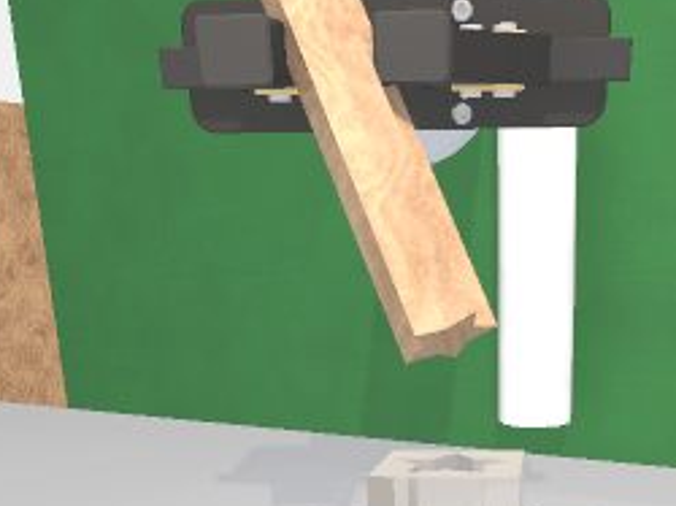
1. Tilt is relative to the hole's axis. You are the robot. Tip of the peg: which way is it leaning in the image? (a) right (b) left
a
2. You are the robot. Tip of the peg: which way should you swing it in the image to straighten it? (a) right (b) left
b
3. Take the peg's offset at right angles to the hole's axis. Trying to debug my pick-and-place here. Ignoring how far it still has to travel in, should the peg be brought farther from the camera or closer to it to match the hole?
Closer
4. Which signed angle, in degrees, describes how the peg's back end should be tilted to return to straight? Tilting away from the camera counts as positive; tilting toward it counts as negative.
-25.3°
